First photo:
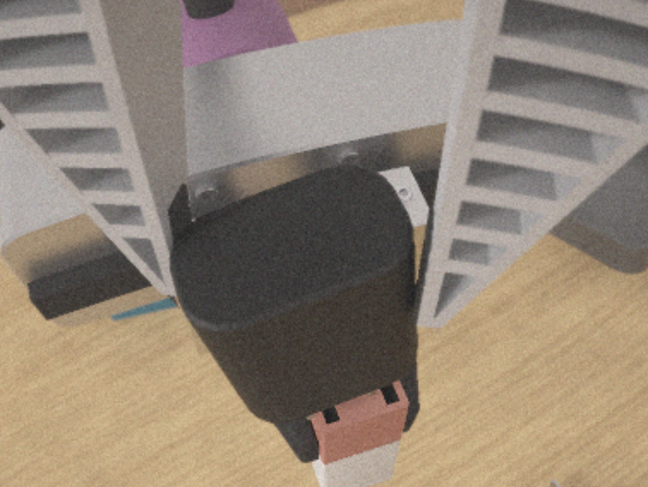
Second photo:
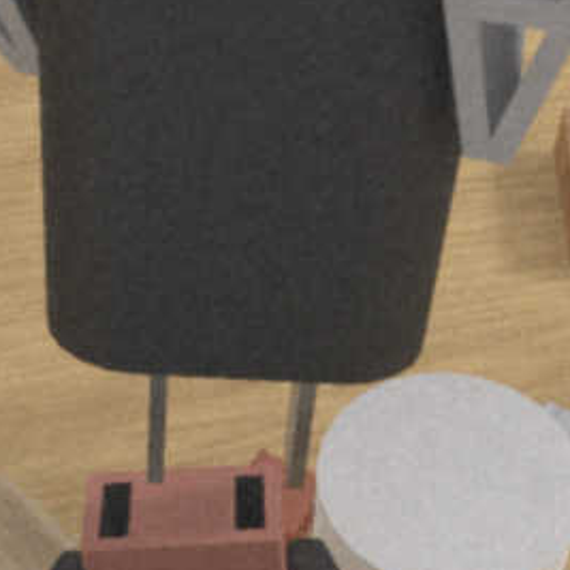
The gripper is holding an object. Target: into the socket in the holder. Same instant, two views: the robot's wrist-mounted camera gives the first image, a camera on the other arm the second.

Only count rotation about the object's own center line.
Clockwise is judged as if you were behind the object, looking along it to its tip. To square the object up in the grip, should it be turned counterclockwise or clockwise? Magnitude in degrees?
clockwise, 28.5°
